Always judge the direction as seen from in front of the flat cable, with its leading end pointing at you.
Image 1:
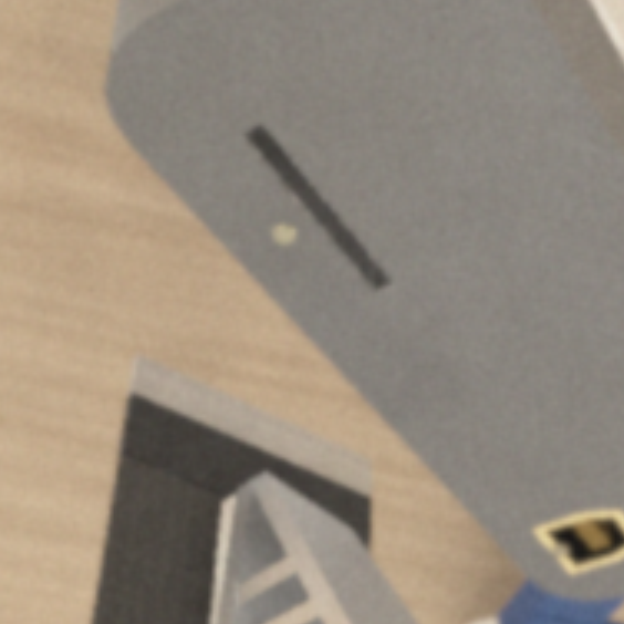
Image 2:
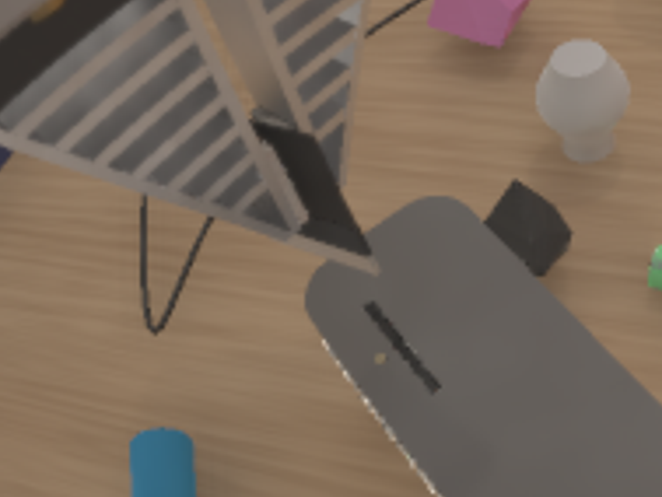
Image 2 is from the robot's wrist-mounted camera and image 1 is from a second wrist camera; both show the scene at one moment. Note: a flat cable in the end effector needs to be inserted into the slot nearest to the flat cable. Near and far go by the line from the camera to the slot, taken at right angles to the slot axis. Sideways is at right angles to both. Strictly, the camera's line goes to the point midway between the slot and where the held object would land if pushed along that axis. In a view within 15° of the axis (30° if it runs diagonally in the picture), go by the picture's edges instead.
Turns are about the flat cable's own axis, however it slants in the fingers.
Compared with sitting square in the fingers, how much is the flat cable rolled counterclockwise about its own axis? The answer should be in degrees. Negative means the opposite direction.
-13
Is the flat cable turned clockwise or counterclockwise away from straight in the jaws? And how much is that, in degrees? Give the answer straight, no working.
13° clockwise
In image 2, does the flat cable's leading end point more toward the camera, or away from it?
away
